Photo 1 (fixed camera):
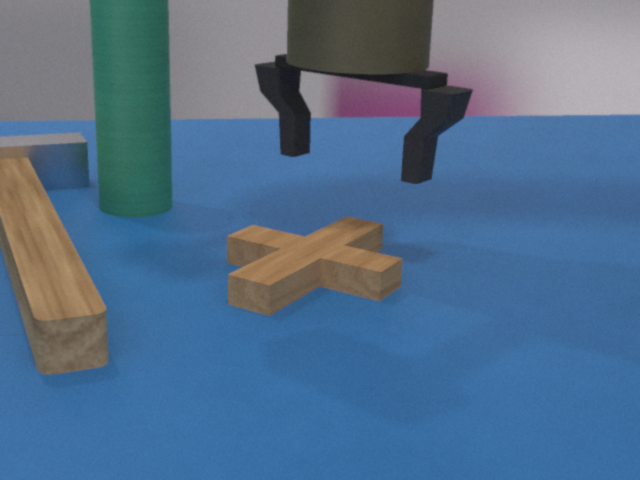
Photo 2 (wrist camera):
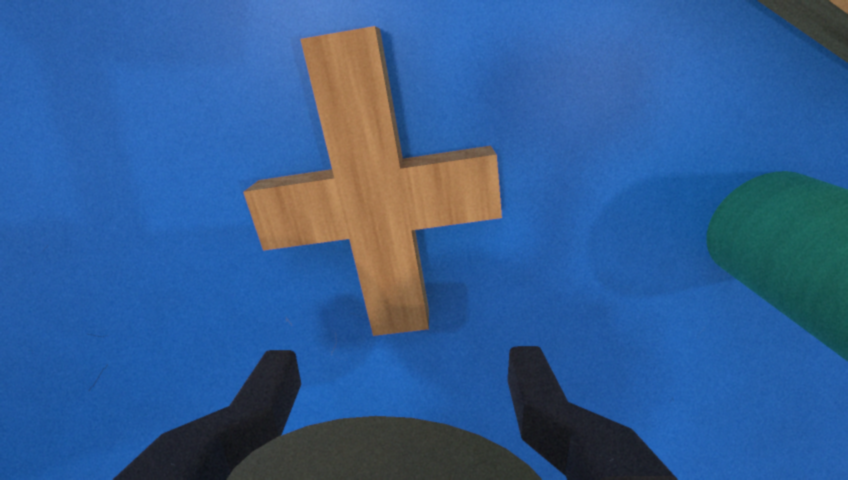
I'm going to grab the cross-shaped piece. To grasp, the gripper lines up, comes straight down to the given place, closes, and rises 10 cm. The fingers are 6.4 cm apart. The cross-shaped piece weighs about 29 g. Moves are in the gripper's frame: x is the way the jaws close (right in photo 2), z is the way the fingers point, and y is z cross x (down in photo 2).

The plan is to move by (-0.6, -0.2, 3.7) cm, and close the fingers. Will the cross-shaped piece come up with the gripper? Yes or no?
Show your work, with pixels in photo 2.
Open fingertips: (309, 298) and (476, 295)
Their height above the table: 0.6 cm
Way in: clear.
The fingers overlap it by 0.8 cm from their tips.
Width at the pads: 2.2 cm
Once gripped, the pads press on it about 5° from head-on.
Weight: about 29 g
Center of mass: (376, 198), 4.0 cm horizontally from the middle of where it's gripped
The pads can hold that.
Answer: Yes
